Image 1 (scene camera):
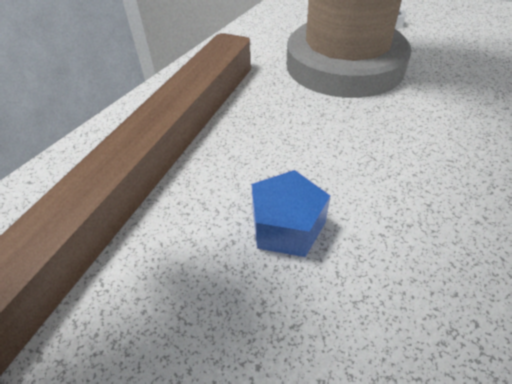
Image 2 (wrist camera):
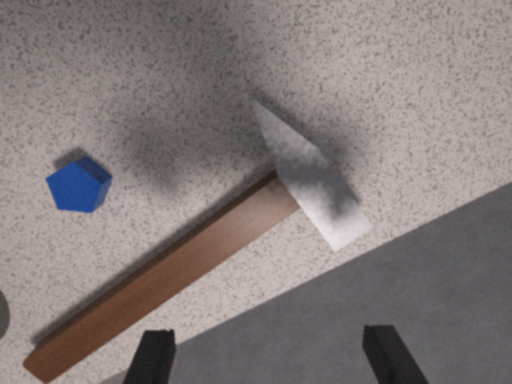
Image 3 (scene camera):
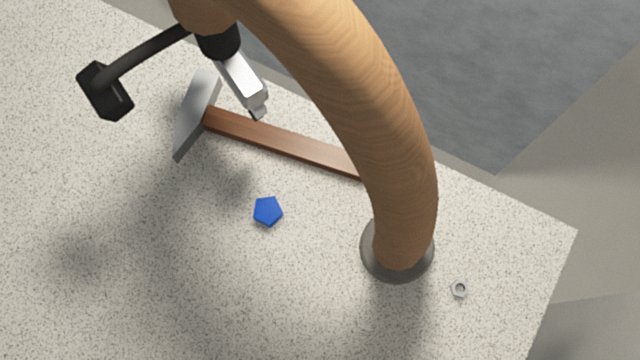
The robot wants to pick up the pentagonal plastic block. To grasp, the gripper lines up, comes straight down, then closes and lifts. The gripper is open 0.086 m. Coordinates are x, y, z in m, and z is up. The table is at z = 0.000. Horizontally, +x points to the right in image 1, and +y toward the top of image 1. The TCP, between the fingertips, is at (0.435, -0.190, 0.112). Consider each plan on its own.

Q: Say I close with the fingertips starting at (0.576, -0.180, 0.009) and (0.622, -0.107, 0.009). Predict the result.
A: A finger hits the pentagonal plastic block on the way in.

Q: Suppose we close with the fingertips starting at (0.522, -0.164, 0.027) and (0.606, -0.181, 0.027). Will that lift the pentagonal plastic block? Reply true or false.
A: false

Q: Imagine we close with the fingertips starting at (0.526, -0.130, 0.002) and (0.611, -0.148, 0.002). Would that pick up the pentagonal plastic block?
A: No

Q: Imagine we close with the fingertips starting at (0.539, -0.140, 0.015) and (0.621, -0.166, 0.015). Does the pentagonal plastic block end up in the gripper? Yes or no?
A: No

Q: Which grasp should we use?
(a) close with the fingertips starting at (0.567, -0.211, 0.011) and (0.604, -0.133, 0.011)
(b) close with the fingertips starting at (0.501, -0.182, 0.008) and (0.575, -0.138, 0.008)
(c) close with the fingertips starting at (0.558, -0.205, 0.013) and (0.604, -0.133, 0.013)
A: (c)

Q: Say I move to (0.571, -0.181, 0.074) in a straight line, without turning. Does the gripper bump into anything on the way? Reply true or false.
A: false

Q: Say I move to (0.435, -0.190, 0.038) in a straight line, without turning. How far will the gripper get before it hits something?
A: All the way

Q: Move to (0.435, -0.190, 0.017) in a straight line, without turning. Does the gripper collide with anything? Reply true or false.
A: true
